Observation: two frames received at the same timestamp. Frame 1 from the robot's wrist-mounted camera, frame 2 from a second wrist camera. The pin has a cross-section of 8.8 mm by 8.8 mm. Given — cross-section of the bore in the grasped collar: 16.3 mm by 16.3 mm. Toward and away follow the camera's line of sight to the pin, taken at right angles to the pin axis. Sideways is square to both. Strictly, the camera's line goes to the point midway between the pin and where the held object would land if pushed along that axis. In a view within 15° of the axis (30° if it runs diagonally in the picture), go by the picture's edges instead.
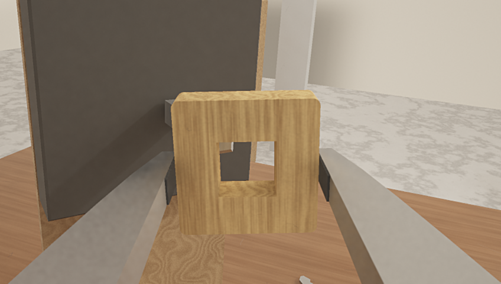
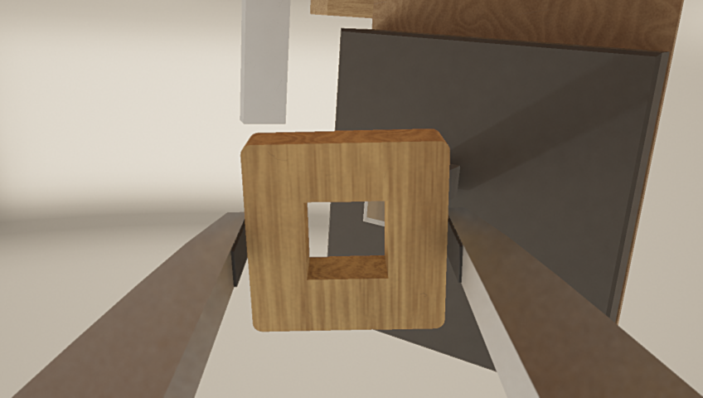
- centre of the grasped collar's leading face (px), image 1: [246, 155]

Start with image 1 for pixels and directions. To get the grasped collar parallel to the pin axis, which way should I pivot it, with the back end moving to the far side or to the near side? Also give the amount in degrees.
far side, 27.7°

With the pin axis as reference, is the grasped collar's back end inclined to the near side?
yes

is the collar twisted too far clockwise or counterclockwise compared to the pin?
counterclockwise

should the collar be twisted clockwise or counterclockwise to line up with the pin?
clockwise
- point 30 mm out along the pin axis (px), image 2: [301, 243]
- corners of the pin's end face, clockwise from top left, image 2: [368, 195], [388, 200], [386, 222], [366, 217]
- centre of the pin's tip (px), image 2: [377, 208]
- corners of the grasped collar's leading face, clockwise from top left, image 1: [176, 92], [314, 89], [311, 213], [185, 216]
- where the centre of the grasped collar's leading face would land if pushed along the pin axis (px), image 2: [374, 208]
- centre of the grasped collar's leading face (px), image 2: [346, 220]
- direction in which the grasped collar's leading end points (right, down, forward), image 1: [0.00, -0.31, 0.95]

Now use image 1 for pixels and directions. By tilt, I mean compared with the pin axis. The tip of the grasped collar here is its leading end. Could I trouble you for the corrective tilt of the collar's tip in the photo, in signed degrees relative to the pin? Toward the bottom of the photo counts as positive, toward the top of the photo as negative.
+16.4°

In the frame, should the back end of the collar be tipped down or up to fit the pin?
up
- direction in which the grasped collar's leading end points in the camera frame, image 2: [0.00, -0.31, 0.95]

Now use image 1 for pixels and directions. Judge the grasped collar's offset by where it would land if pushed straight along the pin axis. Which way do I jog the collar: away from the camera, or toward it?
toward

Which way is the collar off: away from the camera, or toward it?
away
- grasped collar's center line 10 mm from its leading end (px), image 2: [346, 238]
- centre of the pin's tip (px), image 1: [224, 142]
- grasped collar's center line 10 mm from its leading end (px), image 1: [247, 167]
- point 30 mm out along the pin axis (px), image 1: [279, 178]
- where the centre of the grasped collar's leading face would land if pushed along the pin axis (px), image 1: [226, 142]
